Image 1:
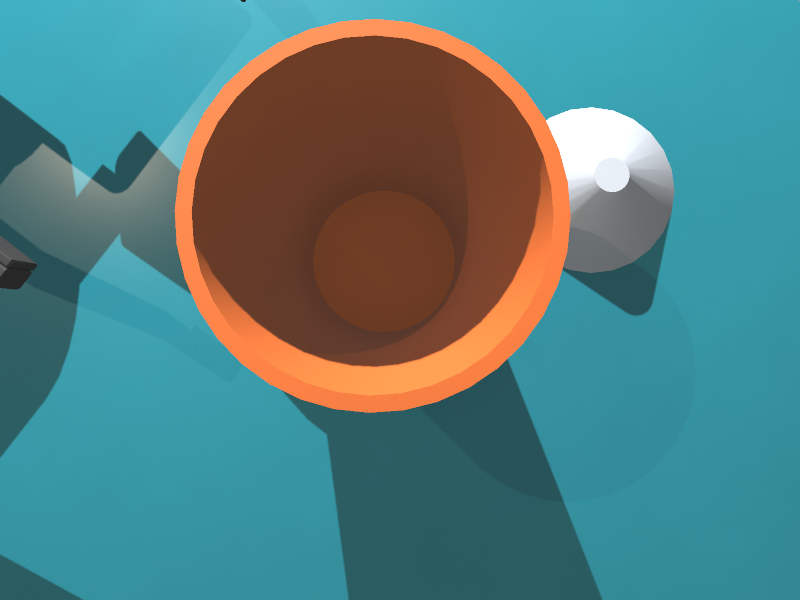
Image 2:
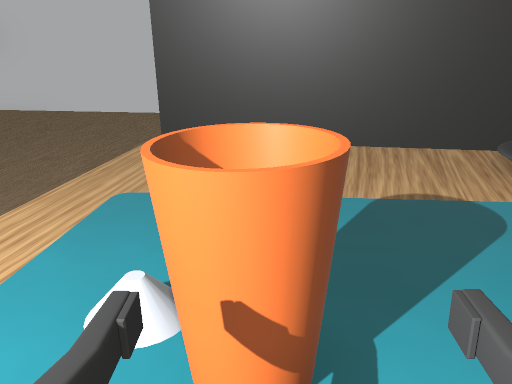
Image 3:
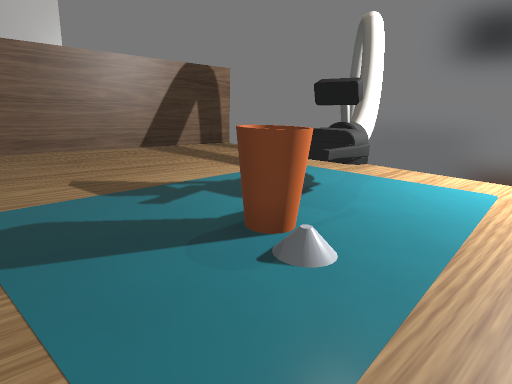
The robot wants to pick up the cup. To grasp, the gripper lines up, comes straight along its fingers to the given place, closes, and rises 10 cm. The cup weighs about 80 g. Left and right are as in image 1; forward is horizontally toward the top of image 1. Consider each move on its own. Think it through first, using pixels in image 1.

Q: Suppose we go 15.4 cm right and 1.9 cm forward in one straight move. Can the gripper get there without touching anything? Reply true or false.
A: Path of the gripper's tip: (133, 126) to (740, 53)
Height above the table: 7.6 cm to 7.6 cm
After 5.2 cm, a finger hits the cup at (225, 236).
Answer: false

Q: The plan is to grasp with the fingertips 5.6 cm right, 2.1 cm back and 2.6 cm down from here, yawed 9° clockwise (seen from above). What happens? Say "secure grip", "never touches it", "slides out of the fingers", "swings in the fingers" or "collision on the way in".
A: Open fingertips: (250, 327) and (468, 119)
Their height above the table: 5.0 cm
Way in: clear.
The fingers overlap it by 2.6 cm from their tips.
Width at the pads: 6.5 cm
Once gripped, the pads press on it about 20° from head-on.
Weight: about 80 g
Center of mass: (380, 245)
The pads can hold that.
Answer: secure grip

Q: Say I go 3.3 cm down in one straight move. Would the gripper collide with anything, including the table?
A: Path of the gripper's tip: (133, 126) to (174, 157)
Height above the table: 7.6 cm to 4.3 cm
Nothing is in the way.
Answer: No
